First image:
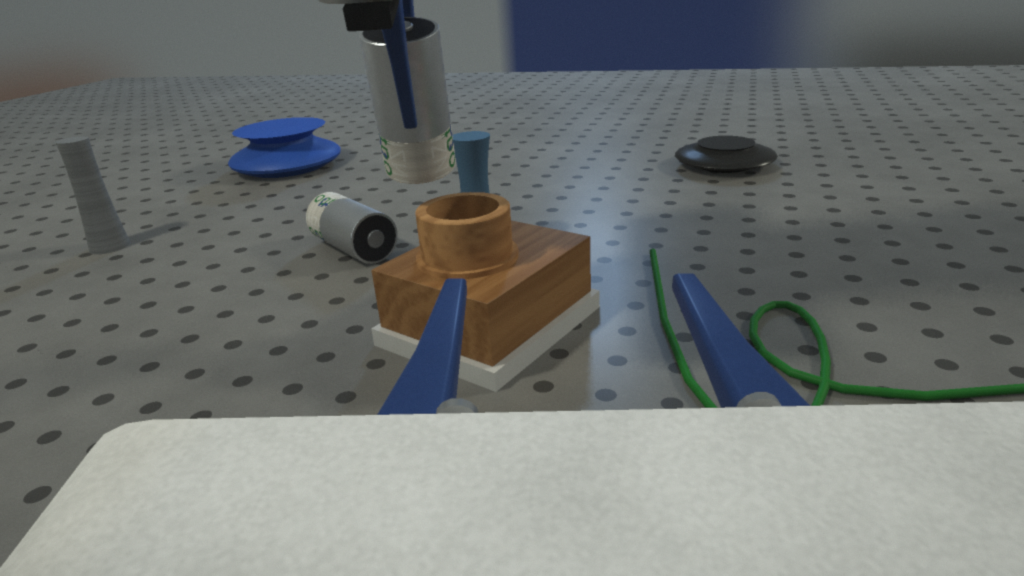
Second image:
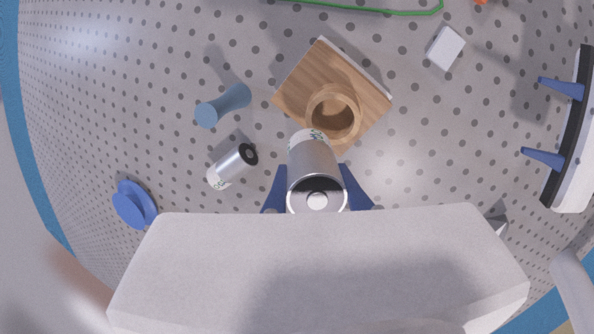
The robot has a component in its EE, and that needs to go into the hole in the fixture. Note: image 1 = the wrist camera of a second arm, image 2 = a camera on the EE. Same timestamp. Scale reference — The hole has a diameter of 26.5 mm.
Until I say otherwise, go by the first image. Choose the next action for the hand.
Swing the component's tail end 13.3 deg away from the camera, pivoting on its leading end. Move the component 13.5 mm right and 13.8 mm toward the camera. Then guide it straight in.
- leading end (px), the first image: (420, 166)
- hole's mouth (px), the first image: (462, 206)
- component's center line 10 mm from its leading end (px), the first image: (416, 142)
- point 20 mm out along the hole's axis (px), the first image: (457, 152)
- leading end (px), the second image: (309, 148)
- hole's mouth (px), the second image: (332, 119)
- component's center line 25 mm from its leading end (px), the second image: (312, 169)
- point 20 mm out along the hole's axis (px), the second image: (330, 131)
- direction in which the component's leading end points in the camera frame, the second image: [-0.01, -0.50, 0.87]
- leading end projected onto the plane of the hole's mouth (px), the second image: (312, 140)
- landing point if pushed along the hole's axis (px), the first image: (424, 198)
